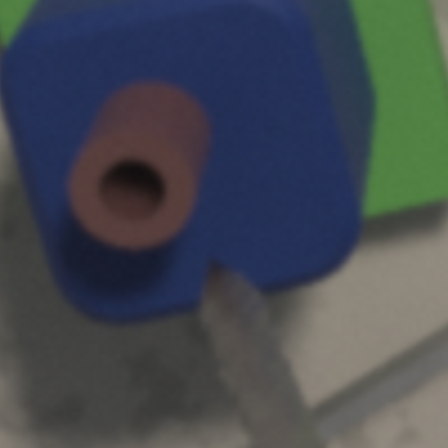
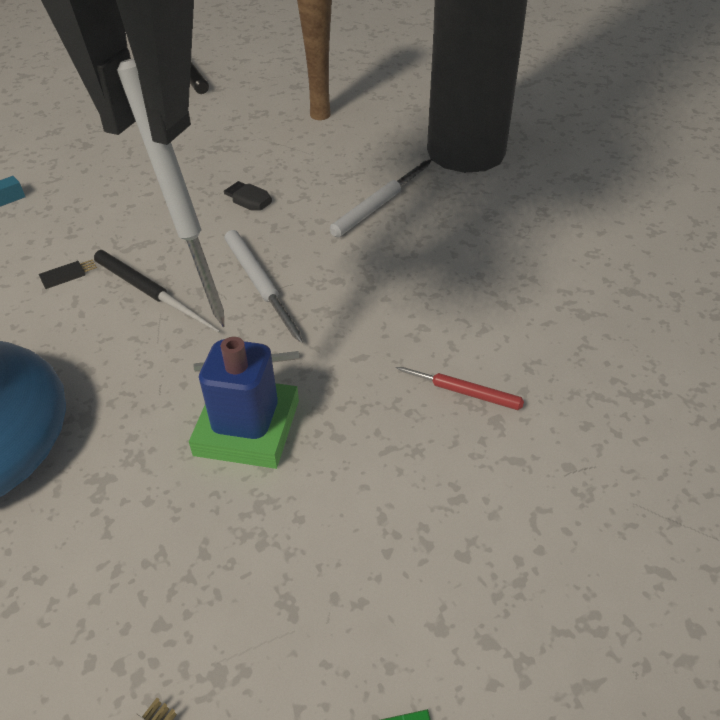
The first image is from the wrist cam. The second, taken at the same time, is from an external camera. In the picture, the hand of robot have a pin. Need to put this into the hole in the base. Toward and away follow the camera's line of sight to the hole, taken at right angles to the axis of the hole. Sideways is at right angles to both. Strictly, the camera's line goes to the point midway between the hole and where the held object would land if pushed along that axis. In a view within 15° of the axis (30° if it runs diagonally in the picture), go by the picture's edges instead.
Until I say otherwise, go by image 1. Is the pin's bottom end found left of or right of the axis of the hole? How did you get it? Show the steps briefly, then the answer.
Tip at (213, 262), hole at (132, 190)
Gap along the axis ≈ 3.5 mm
Pushed straight in, it lands at (217, 246)
Its miss has a component of 98.5 px right
Scale that way ≈ 12.99 px/mm
Offset = 98.5 / 12.99 = 7.6 mm
Answer: right
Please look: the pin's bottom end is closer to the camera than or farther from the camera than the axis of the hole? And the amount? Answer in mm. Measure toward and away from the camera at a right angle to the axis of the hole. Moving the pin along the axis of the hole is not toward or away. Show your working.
Image 1: tip at (213, 262), hole at (132, 190)
Image 2: tip at (223, 326), hole at (232, 344)
Let g be the gap along the axis, d the offset away from image 1's camera, and s the offset to the right in image 1
s ≈ 7.6 mm
In image 1 it looks 3.2 mm out along the axis: 0.36 g + 0.93 d - 0.05 s = 3.2
In image 2 it looks 7.8 mm out along the axis: 0.72 g + 0.38 d + 0.58 s = 7.8
Solving: g = 3.4 mm, d = 2.5 mm
Answer: farther, 2.5 mm
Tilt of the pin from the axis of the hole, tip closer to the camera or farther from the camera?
closer
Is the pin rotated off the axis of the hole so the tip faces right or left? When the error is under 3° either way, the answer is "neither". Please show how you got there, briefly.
Tip at (213, 262)
20 mm back along its center line: (267, 397)
If it were straight, that would be at (184, 368)
The difference has a component of 88.6 px right
At about 14.36 px/mm, that's 88.6 / 14.36 = 6.2 mm
Its tail end leans asin(6.2 / 20) = 18° that way, so its tip points left
Answer: left
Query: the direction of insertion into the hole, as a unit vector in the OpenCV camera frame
[-0.09, -0.29, 0.95]
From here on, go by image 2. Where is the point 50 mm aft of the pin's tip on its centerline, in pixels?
(182, 213)
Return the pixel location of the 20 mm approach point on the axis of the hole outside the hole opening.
(225, 308)
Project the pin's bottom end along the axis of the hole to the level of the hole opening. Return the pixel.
(225, 333)
